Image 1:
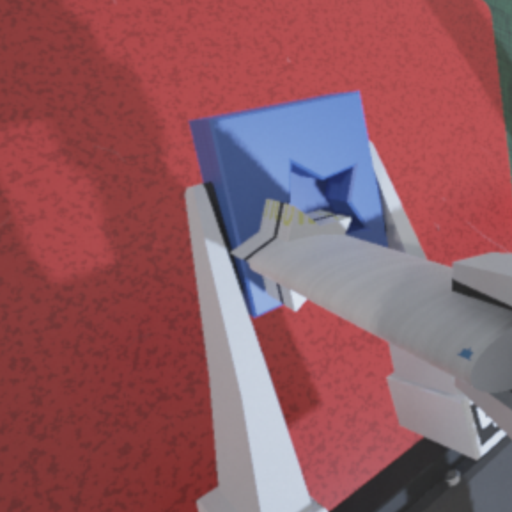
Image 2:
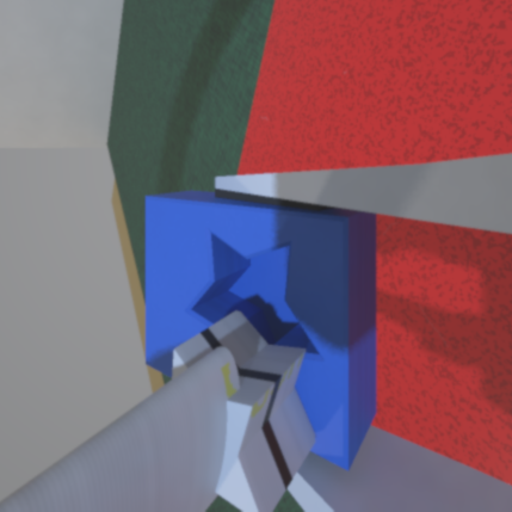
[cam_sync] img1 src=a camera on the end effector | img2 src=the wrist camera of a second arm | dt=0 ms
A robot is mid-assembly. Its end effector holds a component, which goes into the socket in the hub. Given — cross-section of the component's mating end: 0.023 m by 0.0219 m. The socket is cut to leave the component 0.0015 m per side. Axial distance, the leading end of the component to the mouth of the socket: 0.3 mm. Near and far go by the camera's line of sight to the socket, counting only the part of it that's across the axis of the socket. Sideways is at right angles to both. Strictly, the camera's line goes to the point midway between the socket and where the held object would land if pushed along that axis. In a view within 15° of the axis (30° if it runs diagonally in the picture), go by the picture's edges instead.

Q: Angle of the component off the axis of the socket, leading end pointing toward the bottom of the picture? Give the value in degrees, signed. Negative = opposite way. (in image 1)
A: -1

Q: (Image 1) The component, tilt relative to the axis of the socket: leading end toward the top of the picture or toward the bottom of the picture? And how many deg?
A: 1 deg up

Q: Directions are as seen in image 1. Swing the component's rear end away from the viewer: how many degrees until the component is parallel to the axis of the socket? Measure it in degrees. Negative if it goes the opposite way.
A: 0

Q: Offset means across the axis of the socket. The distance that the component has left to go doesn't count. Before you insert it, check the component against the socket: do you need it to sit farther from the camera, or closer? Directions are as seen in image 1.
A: Farther

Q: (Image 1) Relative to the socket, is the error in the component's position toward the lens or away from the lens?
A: Toward the lens

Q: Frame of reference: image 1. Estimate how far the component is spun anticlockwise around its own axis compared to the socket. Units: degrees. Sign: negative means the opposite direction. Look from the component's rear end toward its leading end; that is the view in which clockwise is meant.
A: -12
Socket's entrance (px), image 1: (320, 212)
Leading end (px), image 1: (280, 243)
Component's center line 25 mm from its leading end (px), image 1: (329, 262)
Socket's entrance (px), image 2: (244, 305)
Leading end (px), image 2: (262, 377)
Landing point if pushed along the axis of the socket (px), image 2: (263, 376)
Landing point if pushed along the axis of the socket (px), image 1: (280, 243)

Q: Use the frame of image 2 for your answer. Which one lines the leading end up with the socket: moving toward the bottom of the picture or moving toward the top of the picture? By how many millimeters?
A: 11 mm up
